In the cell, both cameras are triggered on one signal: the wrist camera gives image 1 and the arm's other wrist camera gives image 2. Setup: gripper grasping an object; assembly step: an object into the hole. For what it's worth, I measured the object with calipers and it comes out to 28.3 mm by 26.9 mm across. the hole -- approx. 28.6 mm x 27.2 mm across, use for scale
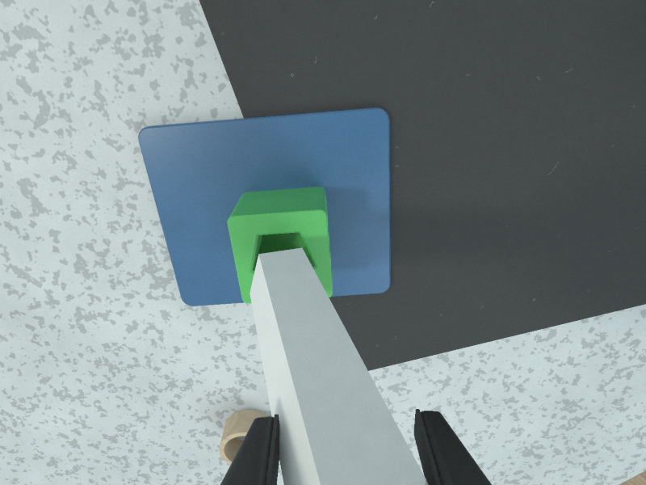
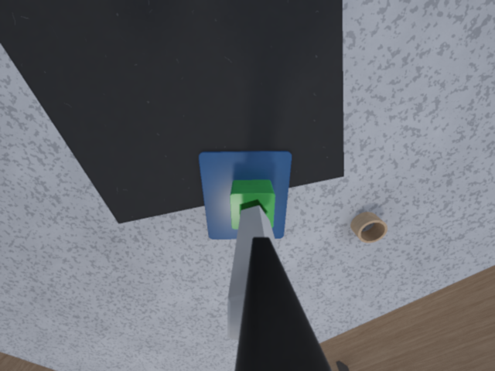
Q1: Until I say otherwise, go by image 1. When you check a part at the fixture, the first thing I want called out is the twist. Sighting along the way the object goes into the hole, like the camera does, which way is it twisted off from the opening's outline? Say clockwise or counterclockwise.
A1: clockwise
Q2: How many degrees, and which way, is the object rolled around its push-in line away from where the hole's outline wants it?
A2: 2.1° clockwise.
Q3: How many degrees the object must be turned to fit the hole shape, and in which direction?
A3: 2.1° counterclockwise
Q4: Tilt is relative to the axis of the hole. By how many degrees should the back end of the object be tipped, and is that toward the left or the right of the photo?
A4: 13.5°, toward the left.
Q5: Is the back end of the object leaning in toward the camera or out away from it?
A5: toward
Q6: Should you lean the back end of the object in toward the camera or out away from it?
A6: away
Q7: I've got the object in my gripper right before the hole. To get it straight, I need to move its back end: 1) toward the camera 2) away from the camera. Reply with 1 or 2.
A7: 2
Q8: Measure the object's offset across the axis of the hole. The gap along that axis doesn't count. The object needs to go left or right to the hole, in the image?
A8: Left
